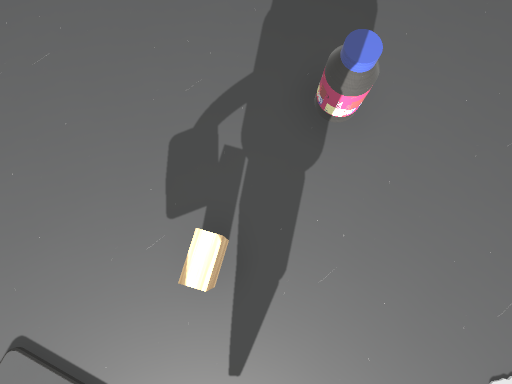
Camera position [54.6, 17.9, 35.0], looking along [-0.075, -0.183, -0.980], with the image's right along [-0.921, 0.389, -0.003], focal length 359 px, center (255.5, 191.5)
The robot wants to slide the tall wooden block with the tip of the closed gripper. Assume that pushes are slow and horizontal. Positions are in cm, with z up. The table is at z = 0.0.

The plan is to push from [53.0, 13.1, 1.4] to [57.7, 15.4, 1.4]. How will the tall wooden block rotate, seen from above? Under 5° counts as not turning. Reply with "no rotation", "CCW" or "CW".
no rotation
